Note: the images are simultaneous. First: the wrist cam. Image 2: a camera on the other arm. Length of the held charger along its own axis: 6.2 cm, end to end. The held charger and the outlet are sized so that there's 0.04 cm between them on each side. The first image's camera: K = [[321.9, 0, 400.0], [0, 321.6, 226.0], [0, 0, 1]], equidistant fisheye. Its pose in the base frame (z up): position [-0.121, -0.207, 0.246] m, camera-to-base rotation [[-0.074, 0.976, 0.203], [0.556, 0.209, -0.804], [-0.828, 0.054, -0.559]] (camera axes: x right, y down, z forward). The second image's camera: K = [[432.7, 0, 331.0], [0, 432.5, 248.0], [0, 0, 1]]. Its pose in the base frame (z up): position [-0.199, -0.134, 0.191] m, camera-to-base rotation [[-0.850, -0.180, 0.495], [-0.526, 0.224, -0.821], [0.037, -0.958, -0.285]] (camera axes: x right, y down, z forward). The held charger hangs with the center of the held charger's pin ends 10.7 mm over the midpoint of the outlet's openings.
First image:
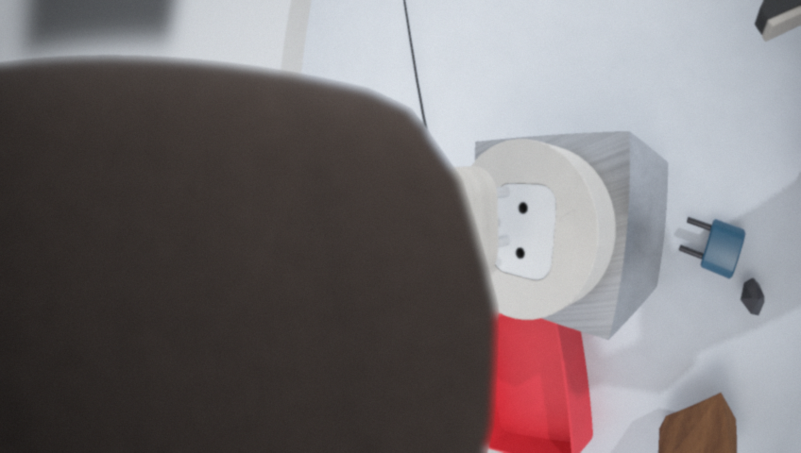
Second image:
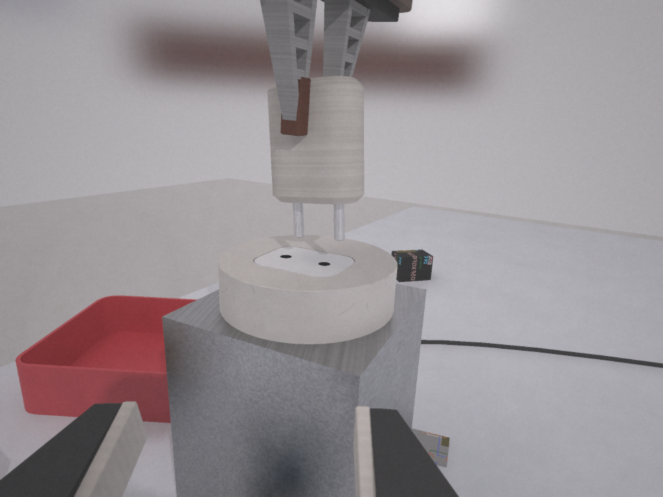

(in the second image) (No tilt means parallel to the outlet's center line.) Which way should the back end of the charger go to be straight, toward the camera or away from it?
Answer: Toward the camera, by 3°.
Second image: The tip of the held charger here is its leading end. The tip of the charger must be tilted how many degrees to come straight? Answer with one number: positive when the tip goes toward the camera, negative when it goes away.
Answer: -3°
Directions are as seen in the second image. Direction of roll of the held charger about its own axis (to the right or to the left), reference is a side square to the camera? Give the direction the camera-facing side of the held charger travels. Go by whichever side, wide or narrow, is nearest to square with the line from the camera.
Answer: left
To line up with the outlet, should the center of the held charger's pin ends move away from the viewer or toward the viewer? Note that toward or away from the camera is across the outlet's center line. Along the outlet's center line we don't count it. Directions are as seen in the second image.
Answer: away
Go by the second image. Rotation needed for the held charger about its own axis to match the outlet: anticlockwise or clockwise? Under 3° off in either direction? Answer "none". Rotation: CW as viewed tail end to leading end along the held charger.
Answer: none
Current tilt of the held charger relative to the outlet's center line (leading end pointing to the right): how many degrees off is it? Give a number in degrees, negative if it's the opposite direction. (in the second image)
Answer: 3
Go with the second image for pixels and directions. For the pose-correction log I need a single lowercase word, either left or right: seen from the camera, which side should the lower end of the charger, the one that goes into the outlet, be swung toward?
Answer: left
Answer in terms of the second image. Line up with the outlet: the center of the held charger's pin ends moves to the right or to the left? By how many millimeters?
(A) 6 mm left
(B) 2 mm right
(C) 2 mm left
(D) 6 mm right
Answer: A
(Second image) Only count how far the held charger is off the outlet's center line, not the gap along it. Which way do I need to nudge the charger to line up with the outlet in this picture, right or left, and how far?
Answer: Left, 6 mm
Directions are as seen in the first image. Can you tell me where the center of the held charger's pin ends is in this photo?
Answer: (507, 215)
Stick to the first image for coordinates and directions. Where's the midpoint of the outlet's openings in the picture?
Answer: (521, 230)
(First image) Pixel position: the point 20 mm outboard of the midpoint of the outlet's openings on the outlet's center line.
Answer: (491, 234)
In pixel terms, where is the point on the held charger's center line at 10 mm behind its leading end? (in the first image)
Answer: (490, 218)
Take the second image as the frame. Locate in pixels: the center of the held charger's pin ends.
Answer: (318, 238)
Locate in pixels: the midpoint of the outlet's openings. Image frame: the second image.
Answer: (304, 260)
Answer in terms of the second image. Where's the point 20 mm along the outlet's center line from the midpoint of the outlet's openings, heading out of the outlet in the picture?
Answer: (305, 214)
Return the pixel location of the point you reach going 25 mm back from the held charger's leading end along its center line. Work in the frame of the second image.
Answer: (317, 178)
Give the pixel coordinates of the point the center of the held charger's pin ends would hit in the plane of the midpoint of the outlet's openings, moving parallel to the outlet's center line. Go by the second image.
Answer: (318, 262)
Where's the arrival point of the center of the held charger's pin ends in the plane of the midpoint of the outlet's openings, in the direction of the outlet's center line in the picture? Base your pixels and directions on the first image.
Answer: (522, 215)
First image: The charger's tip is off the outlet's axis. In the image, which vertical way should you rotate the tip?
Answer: Down
